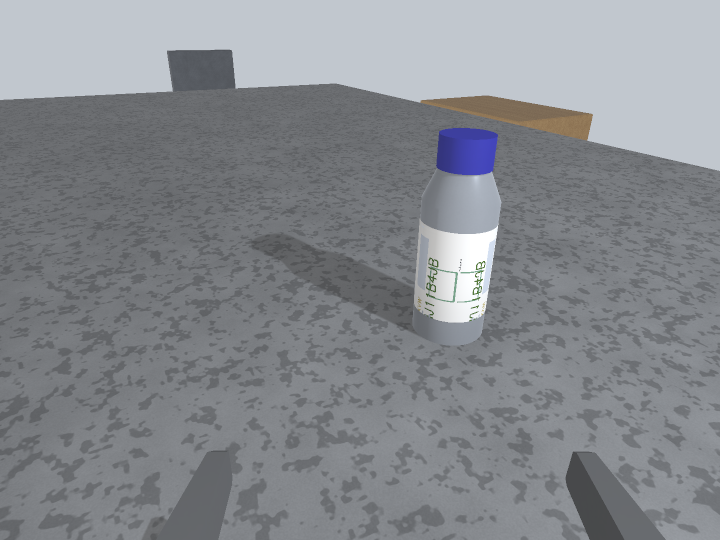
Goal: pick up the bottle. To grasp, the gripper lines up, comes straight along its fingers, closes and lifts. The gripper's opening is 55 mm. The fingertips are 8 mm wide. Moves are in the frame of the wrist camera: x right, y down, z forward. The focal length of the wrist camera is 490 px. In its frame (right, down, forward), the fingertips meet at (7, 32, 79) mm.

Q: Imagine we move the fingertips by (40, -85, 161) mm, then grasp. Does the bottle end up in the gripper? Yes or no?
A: Yes

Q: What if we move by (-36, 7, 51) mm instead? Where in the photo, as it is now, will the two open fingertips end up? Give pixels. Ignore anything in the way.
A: (146, 414) and (353, 415)

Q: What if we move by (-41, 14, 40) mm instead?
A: (106, 456) and (332, 457)

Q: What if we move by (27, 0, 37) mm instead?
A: (384, 402) and (614, 403)

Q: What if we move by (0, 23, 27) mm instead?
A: (263, 519) and (516, 520)

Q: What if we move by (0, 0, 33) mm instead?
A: (268, 407) and (508, 408)
